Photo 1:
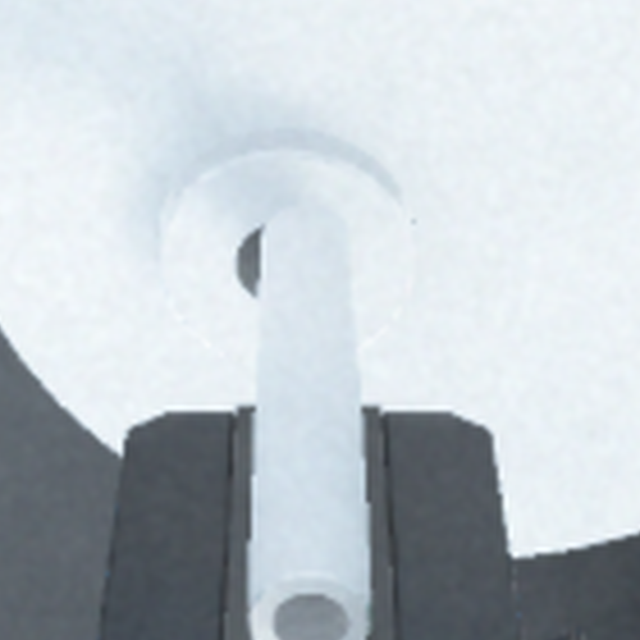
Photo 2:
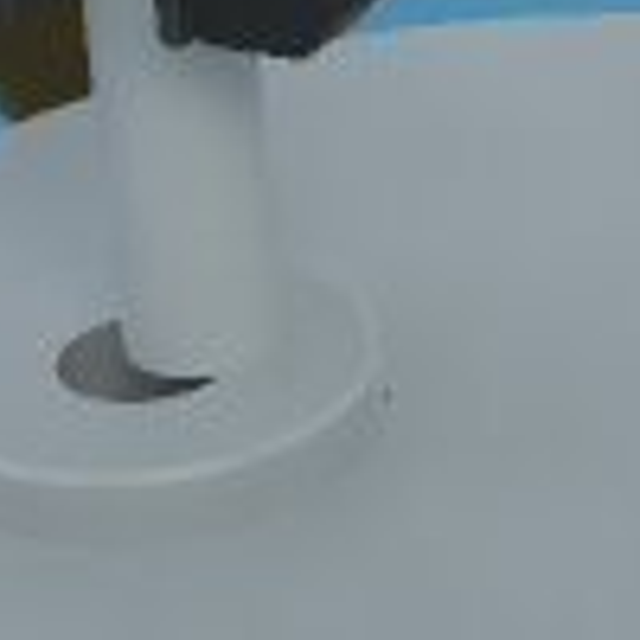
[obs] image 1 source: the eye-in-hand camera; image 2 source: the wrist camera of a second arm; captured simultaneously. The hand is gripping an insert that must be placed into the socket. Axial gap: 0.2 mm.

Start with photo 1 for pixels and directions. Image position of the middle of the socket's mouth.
(285, 265)
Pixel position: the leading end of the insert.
(307, 243)
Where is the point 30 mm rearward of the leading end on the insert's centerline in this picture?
(310, 620)
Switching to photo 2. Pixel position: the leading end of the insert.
(205, 337)
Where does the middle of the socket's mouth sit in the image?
(147, 356)
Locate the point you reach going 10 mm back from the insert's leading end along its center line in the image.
(179, 98)
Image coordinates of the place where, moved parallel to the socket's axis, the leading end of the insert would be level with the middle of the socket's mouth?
(206, 341)
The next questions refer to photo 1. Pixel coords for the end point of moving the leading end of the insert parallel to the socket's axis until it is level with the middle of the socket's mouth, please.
(307, 241)
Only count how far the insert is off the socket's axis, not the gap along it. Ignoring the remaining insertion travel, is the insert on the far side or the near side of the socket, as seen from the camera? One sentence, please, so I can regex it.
It is on the near side.
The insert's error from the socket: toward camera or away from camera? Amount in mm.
Toward camera, 2 mm.
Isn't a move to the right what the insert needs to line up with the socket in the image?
No
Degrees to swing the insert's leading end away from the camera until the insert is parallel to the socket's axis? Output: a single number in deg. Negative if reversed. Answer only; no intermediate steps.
0
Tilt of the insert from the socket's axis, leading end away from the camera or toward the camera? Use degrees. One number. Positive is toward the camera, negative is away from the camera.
0
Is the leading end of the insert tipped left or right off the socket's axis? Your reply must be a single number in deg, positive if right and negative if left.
0
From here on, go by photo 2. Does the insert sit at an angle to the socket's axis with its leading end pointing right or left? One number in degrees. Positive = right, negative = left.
0
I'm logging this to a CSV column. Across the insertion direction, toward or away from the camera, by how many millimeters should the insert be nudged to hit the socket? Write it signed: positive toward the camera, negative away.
1
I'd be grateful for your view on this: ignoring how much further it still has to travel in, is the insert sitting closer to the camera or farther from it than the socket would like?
farther
